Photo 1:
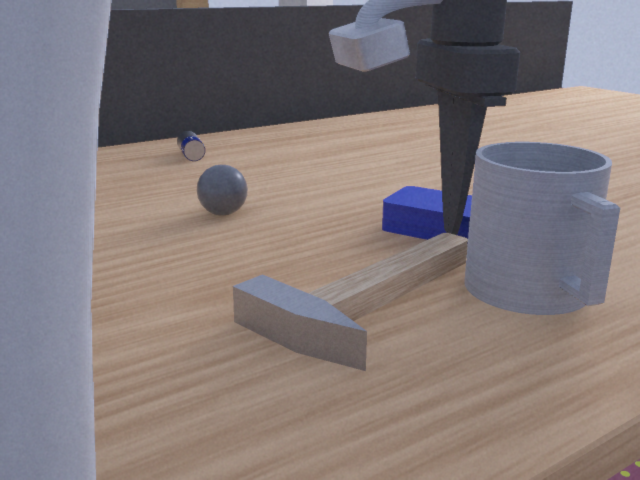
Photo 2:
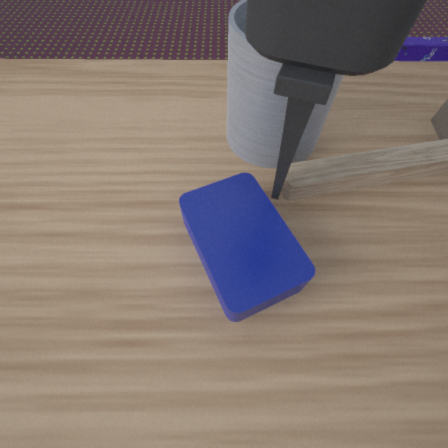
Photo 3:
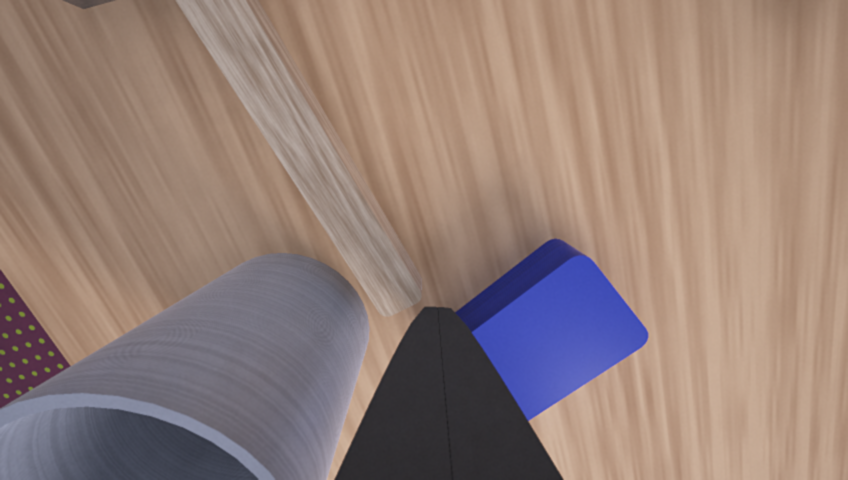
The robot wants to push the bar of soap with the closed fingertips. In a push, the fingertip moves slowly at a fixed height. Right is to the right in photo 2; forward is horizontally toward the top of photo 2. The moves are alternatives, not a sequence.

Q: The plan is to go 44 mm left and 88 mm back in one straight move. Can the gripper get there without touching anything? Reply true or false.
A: false

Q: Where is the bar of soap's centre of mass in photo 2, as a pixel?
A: (240, 241)

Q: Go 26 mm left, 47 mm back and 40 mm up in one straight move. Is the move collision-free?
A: No

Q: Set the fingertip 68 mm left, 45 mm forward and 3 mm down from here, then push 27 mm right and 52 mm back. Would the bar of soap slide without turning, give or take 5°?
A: Yes.

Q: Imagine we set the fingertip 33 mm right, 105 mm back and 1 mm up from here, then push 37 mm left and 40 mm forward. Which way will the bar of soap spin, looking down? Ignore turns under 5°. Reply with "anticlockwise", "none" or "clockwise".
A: none

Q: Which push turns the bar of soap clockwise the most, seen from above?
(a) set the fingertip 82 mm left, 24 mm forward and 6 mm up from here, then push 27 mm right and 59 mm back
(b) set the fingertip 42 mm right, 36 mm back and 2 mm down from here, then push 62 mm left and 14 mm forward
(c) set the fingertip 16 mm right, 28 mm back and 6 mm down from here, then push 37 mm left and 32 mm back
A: (c)

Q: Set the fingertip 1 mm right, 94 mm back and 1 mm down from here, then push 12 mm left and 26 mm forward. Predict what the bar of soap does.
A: It slides along with almost no turn.

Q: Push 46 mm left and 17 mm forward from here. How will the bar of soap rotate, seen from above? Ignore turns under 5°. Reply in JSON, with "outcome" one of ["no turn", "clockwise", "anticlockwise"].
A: {"outcome": "anticlockwise"}

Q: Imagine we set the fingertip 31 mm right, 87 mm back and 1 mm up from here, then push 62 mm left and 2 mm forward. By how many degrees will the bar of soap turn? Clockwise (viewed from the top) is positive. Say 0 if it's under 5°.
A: 18

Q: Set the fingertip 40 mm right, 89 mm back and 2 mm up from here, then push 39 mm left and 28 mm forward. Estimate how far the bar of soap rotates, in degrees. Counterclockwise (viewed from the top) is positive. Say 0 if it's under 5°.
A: 0

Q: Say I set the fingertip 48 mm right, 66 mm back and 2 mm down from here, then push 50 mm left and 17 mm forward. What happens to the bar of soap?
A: It slides, and turns clockwise by about 5° (seen from above).

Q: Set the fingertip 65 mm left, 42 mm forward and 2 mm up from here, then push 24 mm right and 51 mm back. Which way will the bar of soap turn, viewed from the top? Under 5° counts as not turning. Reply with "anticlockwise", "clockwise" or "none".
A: none
